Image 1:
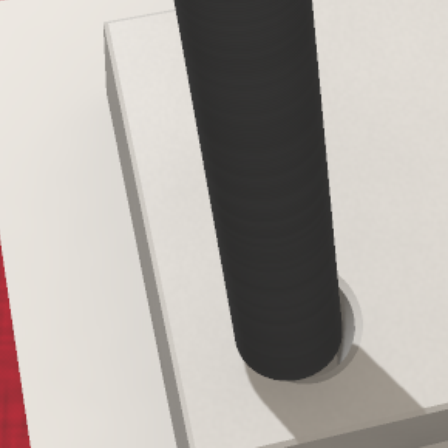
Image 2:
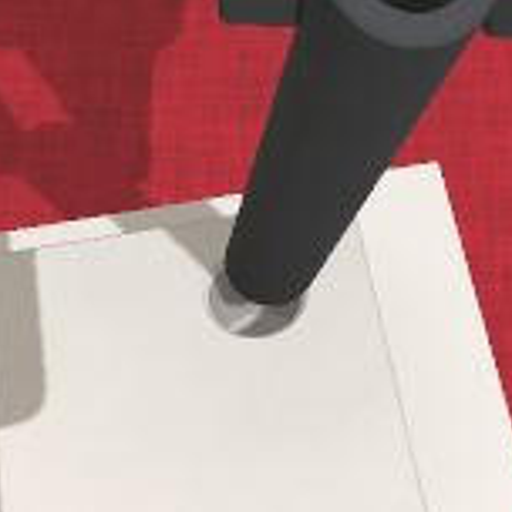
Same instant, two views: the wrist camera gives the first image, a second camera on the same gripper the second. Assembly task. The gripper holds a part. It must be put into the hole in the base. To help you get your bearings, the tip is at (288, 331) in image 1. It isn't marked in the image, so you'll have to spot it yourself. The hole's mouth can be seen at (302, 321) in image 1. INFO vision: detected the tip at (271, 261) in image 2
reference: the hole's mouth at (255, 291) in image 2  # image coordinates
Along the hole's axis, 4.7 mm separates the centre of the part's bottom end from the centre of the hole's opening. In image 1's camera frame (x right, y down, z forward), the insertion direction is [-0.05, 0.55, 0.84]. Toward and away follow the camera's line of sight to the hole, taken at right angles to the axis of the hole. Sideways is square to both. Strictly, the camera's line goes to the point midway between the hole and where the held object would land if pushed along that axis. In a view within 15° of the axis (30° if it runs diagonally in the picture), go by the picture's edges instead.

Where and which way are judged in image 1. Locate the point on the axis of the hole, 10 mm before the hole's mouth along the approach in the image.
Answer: (310, 298)

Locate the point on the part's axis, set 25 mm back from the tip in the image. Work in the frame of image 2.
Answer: (290, 221)

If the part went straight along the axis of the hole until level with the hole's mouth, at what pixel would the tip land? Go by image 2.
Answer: (272, 276)

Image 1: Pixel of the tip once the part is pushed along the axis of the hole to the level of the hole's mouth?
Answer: (285, 341)

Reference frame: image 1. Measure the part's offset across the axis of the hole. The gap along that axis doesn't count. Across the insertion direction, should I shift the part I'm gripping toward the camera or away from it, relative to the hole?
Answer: I should shift it away from the camera.

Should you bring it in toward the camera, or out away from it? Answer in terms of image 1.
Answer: Out away from it

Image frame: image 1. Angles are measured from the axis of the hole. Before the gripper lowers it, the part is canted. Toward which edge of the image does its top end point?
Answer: Left

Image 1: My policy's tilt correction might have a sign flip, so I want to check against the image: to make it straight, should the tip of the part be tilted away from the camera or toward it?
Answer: The tip should be tilted away from the camera.

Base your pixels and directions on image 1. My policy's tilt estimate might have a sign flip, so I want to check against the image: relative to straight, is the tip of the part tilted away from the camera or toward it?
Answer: The tip is tilted toward the camera.
